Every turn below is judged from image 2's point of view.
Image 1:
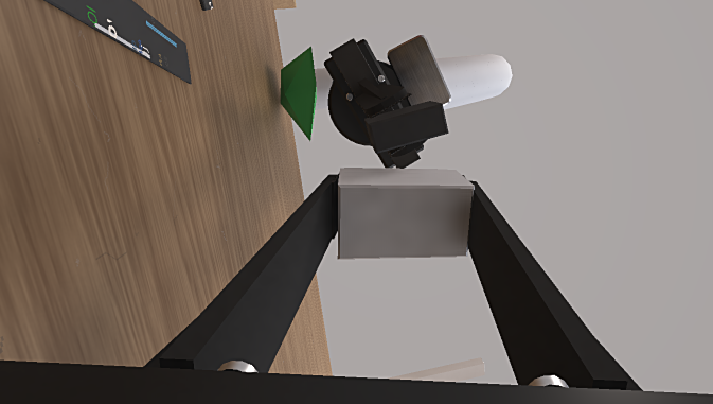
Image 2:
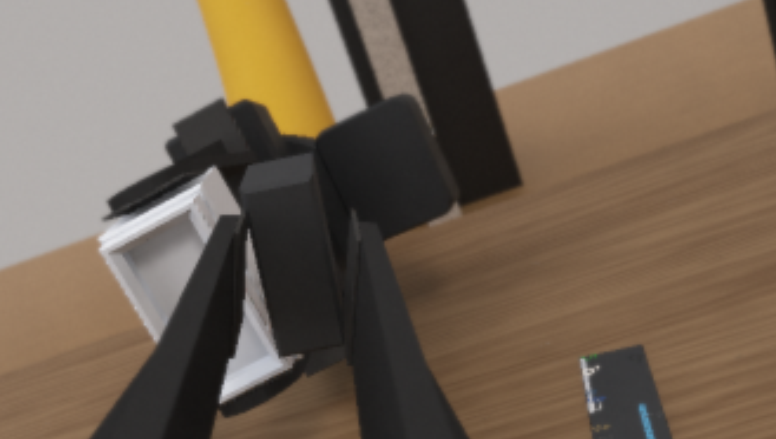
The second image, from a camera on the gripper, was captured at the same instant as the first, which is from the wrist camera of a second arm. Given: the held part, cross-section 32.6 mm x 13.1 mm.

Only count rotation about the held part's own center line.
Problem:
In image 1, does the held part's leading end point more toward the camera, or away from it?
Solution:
toward
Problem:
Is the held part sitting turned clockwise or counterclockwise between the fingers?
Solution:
counterclockwise
